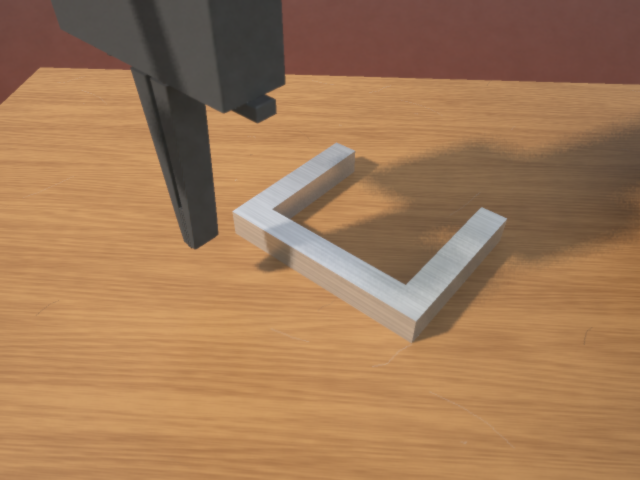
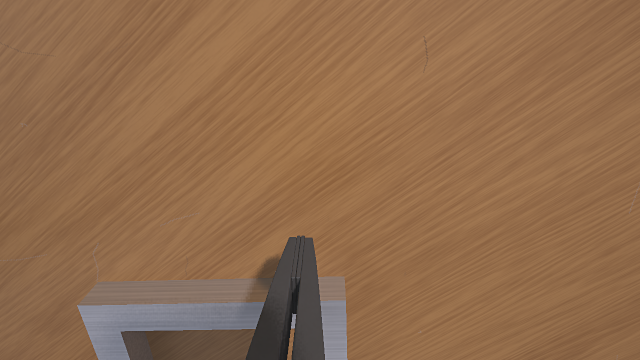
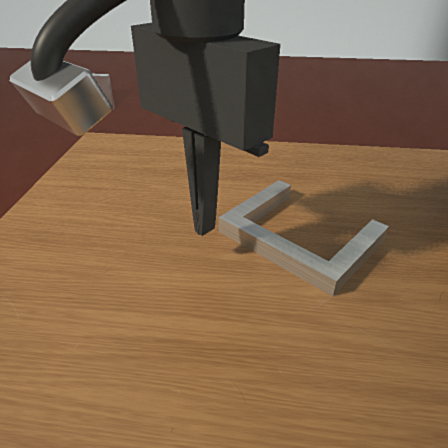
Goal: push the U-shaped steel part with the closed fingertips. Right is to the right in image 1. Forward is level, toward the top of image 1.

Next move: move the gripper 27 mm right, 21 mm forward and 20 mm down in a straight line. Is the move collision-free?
No
